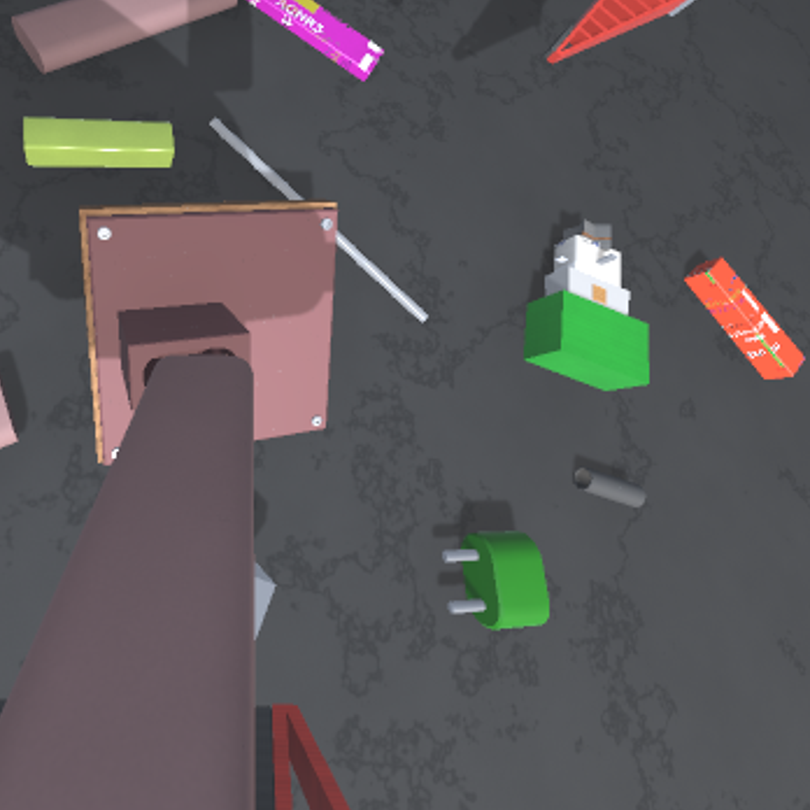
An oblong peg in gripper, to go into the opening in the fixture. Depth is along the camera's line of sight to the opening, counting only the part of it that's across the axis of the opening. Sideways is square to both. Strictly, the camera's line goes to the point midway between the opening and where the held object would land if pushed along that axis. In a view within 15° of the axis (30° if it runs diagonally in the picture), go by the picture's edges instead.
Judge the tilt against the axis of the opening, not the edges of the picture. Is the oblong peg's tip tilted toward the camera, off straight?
No.
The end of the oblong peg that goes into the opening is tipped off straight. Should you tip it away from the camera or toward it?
toward
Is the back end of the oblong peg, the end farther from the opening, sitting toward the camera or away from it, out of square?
Toward the camera
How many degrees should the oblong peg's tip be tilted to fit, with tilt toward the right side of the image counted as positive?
-17°
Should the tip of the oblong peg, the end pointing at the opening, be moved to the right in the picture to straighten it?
No
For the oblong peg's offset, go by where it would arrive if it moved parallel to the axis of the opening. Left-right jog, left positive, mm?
2 mm
